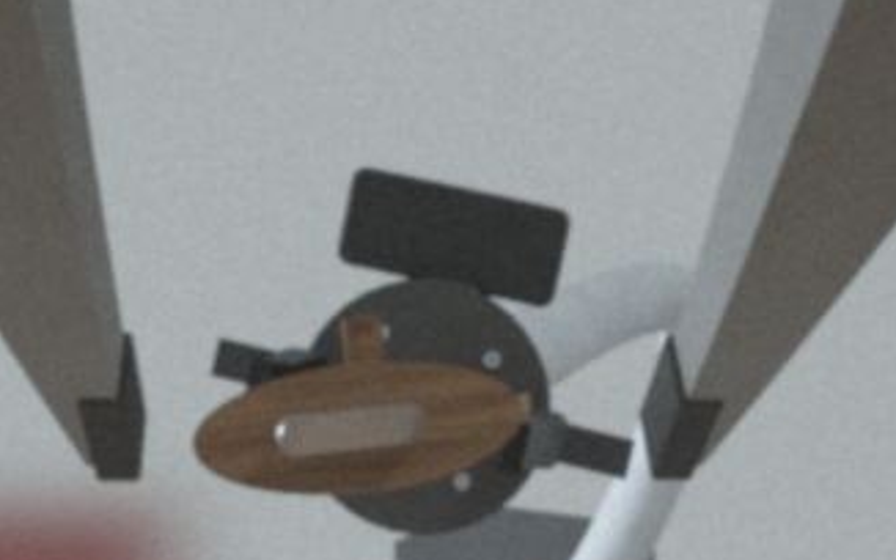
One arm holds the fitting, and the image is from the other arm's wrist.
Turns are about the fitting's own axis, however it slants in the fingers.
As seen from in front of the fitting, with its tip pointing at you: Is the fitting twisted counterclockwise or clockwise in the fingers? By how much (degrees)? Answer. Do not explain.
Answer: 20.4° counterclockwise
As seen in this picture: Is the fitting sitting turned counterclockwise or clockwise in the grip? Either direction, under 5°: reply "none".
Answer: counterclockwise
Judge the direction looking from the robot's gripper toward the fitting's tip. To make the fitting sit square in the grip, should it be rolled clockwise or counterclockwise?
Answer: counterclockwise
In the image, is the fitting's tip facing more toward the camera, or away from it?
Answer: toward
